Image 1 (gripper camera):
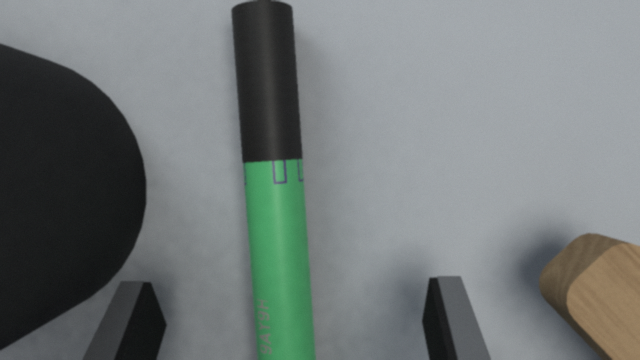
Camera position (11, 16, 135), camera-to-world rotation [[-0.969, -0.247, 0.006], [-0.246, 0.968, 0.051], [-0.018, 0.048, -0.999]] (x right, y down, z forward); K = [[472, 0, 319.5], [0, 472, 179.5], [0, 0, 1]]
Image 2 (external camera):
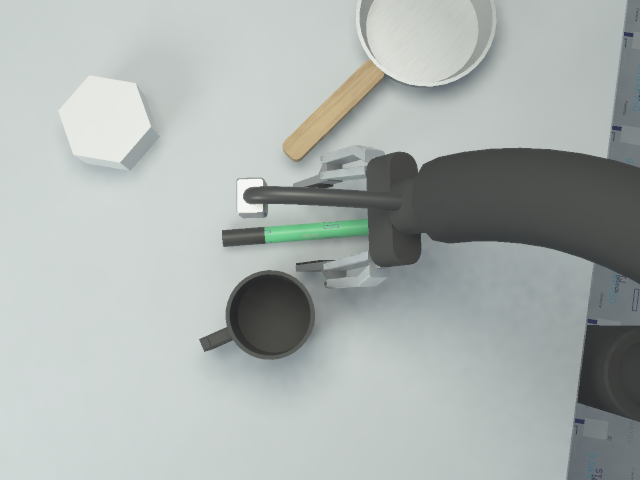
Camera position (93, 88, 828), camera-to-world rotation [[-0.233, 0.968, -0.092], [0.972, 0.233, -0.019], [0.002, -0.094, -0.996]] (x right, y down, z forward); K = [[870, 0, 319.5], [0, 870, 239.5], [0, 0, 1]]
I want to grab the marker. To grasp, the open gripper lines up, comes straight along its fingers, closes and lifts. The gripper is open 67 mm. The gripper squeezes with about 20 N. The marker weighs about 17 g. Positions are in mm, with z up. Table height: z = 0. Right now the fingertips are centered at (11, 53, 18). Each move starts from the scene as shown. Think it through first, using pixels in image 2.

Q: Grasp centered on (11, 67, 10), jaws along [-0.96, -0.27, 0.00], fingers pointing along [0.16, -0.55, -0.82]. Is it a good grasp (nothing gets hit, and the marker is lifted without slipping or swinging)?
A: Open fingertips: (315, 196) and (318, 266)
Their height above the table: 10 mm
Way in: clear.
The fingers overlap it by 13 mm from their tips.
Width at the pads: 15 mm
Once gripped, the pads press on it head-on.
Weight: about 17 g
Center of mass: (296, 232)
The pads can hold that.
Answer: Yes.

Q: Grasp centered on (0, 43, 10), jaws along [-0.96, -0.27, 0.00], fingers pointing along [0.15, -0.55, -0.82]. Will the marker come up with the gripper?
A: Open fingertips: (293, 179) and (295, 249)
Their height above the table: 10 mm
Way in: clear.
The fingers overlap it by 13 mm from their tips.
Width at the pads: 16 mm
Once gripped, the pads press on it about 10° from head-on.
Weight: about 17 g
Center of mass: (296, 232)
The pads can hold that.
Answer: Yes

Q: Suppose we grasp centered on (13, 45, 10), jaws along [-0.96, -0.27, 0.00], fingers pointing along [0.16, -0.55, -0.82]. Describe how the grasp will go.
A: Open fingertips: (292, 192) and (295, 263)
Their height above the table: 10 mm
Way in: clear.
The fingers overlap it by 13 mm from their tips.
Width at the pads: 15 mm
Once gripped, the pads press on it head-on.
Weight: about 17 g
Center of mass: (296, 232)
The pads can hold that.
Answer: It's held firmly, and lifts cleanly.

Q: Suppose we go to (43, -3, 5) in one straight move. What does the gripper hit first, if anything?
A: Path of the gripper's tip: (302, 227) to (236, 247)
Height above the table: 18 mm to 5 mm
After 13 mm, a finger hits the mug at (282, 275).
Answer: The mug
